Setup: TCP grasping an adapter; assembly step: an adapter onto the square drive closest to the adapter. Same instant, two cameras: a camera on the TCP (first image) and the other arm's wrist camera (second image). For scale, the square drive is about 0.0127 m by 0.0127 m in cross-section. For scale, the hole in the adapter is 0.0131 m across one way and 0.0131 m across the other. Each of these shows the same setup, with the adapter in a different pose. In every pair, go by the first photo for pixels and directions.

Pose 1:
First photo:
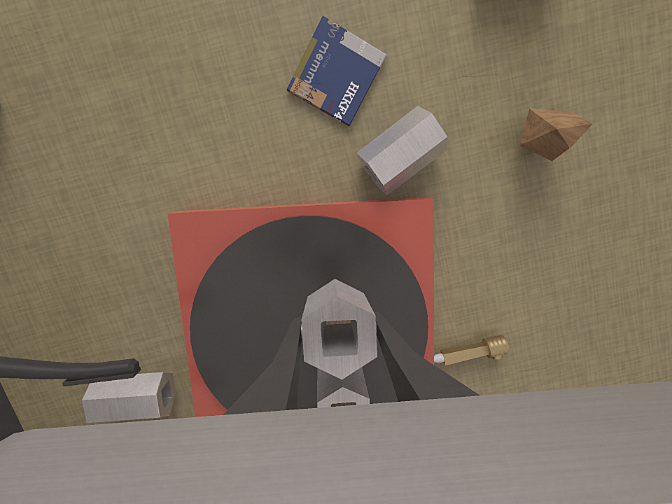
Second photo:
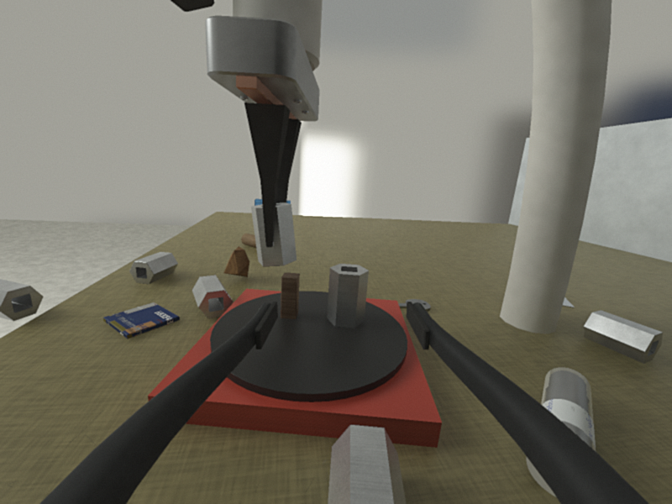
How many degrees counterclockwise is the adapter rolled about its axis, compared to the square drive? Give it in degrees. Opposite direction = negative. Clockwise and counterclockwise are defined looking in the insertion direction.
0
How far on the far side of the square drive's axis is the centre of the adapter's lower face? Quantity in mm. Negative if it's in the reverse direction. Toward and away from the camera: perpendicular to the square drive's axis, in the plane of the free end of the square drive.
-11
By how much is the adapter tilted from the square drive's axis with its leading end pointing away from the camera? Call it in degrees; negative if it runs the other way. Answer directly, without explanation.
7
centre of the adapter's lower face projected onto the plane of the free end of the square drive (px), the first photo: (335, 302)
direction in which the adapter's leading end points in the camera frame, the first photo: [-0.02, -0.07, 1.00]

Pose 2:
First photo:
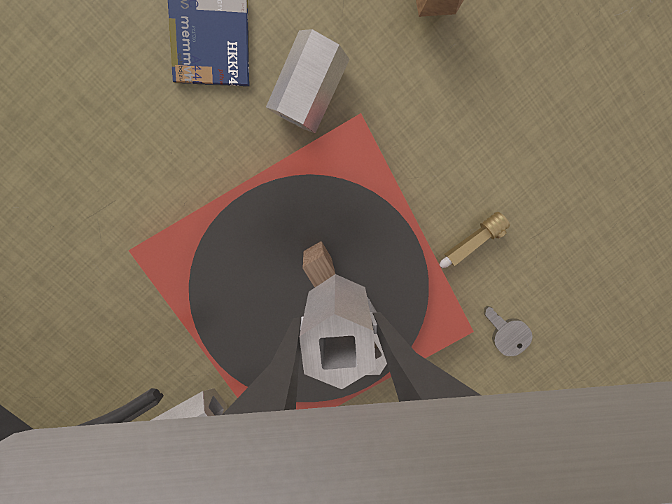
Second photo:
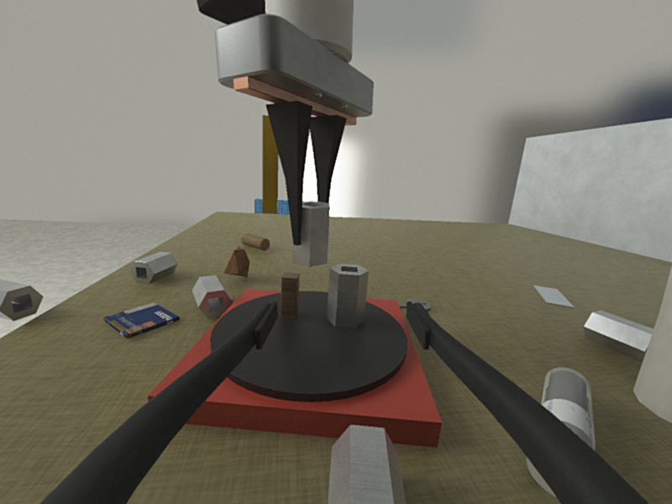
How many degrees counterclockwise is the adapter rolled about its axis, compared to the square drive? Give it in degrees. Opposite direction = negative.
-24
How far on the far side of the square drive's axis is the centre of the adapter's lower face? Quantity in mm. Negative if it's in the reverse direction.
14
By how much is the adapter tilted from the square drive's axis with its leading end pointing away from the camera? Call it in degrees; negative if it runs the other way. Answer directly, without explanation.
-2
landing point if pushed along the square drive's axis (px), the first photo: (336, 294)
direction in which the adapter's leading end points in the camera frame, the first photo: [0.01, -0.27, 0.96]

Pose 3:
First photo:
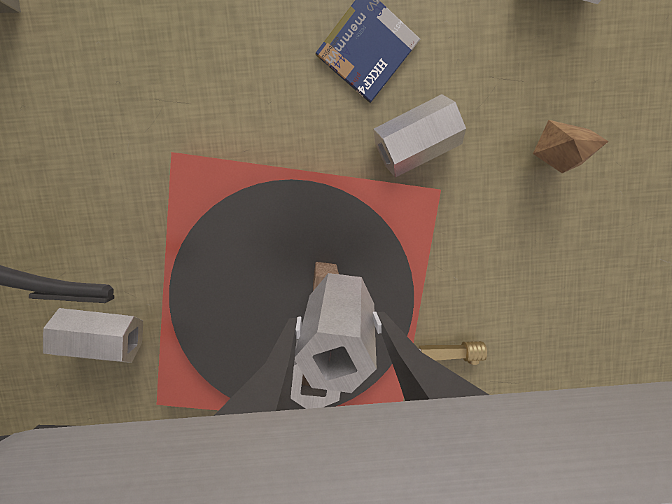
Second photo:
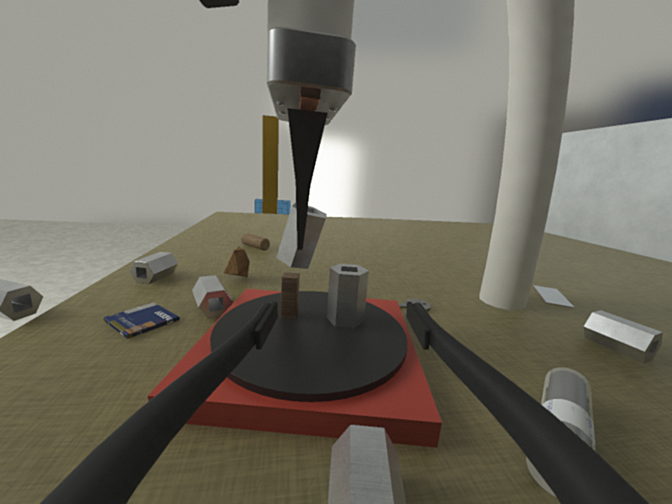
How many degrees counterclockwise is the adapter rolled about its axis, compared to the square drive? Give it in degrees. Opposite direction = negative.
32
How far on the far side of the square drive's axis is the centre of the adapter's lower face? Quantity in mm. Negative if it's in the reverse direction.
3
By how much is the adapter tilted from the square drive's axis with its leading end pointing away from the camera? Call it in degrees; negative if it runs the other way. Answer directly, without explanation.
-14
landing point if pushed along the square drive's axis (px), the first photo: (340, 292)
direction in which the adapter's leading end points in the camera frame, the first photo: [0.07, -0.43, 0.90]

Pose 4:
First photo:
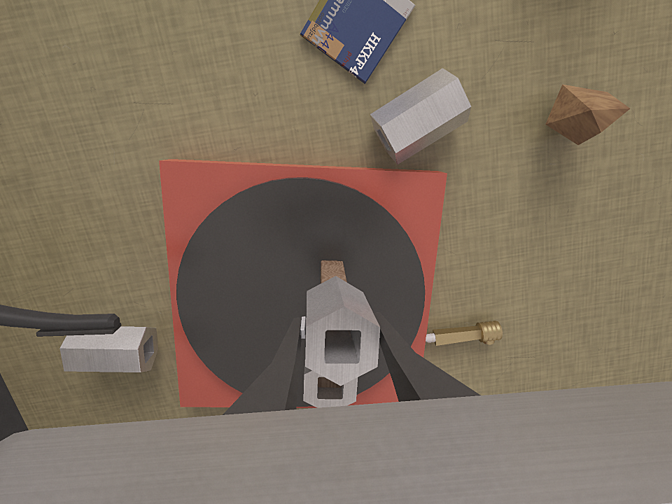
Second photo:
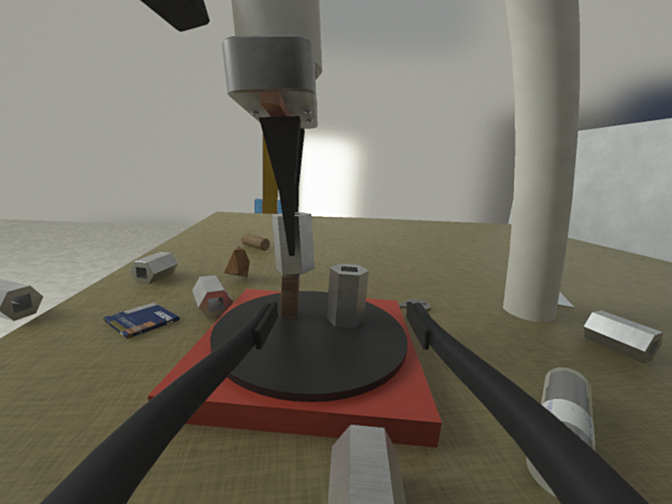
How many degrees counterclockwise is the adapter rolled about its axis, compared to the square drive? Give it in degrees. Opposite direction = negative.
0
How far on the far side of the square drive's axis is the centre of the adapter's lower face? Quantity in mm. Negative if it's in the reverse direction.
4
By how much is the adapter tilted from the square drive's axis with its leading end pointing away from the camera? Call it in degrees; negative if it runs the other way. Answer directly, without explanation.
6
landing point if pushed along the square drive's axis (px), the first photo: (333, 302)
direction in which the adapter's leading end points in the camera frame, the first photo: [-0.07, -0.19, 0.98]
